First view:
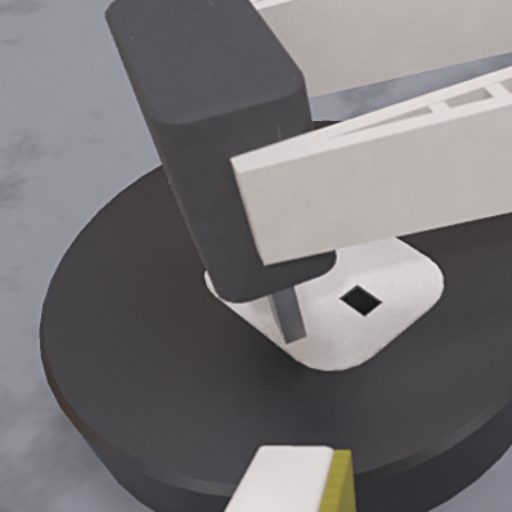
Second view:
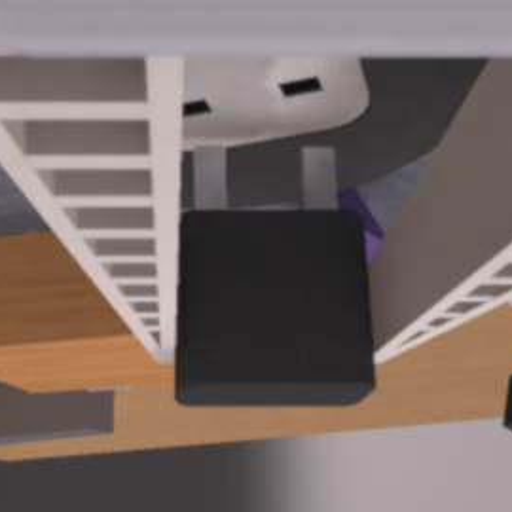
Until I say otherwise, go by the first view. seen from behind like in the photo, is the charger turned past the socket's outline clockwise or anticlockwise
clockwise
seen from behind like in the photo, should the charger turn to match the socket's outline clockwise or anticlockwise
anticlockwise
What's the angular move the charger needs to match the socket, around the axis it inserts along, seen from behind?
21 degrees counterclockwise
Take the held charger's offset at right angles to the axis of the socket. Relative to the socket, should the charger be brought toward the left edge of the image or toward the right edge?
It should be brought toward the right edge.
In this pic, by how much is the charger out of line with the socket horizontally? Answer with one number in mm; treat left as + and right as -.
+10.6 mm
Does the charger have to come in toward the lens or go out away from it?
out
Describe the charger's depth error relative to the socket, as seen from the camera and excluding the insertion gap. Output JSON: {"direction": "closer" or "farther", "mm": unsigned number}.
{"direction": "closer", "mm": 6.6}
